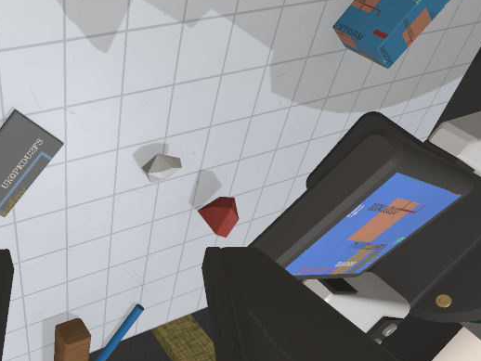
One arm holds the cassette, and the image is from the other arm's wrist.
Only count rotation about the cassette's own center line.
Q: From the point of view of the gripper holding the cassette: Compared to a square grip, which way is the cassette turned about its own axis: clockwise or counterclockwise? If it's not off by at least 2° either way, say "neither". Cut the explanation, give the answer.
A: counterclockwise
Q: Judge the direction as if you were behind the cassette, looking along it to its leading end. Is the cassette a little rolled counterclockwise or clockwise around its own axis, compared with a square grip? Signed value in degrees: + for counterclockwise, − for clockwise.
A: +10.2
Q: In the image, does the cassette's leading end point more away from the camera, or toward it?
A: toward
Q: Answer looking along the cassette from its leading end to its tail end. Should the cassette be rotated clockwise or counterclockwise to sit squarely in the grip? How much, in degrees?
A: 10.2° counterclockwise
